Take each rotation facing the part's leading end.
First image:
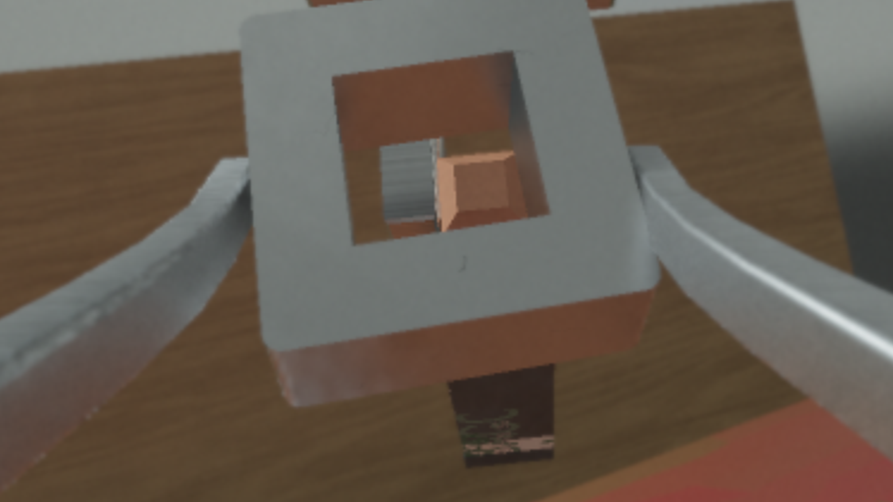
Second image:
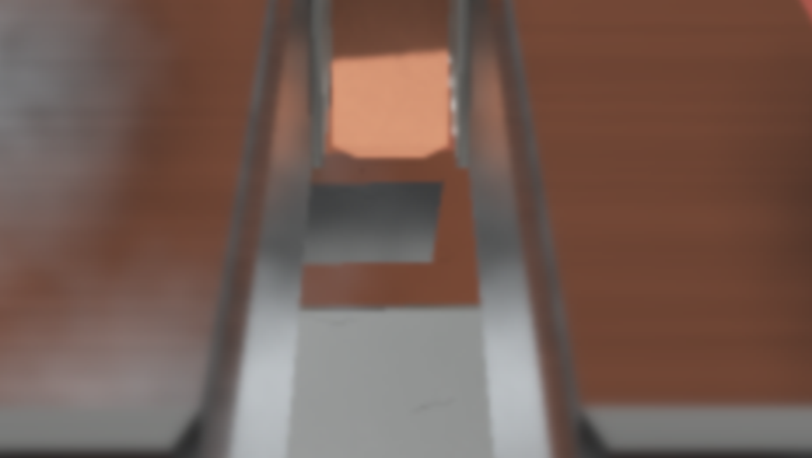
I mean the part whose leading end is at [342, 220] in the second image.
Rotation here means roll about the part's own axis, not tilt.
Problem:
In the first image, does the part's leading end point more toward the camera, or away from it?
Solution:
away
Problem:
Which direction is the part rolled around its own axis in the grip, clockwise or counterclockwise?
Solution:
clockwise
